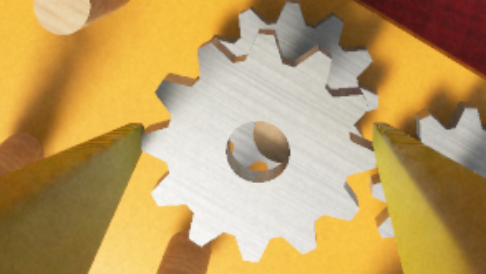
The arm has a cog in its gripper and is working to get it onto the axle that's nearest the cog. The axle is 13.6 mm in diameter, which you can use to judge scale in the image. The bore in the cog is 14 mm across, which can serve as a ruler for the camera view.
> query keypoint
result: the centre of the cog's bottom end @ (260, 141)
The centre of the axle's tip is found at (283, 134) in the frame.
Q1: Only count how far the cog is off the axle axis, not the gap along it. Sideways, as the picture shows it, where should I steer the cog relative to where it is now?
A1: Further right
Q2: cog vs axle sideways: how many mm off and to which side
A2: 5.3 mm, left
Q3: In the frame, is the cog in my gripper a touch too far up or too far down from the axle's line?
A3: down
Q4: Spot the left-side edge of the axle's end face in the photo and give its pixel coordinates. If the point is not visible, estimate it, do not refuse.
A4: (253, 134)
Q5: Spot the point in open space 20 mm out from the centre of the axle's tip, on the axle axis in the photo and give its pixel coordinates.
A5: (281, 159)
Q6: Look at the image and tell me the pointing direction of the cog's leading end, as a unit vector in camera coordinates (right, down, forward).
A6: [0.01, -0.15, 0.99]
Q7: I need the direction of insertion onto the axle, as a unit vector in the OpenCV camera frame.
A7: [0.00, -0.15, 0.99]
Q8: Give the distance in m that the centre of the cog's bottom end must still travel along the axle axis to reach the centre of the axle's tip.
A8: Unclear from nearly end-on: about 0.0000 to 0.0040 m. A side view would settle it.
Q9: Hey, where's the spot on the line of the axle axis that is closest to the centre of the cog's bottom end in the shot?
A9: (283, 134)
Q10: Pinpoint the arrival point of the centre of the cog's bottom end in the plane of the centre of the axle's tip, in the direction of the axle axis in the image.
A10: (260, 141)
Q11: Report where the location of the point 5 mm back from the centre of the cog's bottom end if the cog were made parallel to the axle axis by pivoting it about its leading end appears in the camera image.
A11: (259, 147)
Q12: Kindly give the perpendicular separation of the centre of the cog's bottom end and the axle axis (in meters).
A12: 0.0055 m
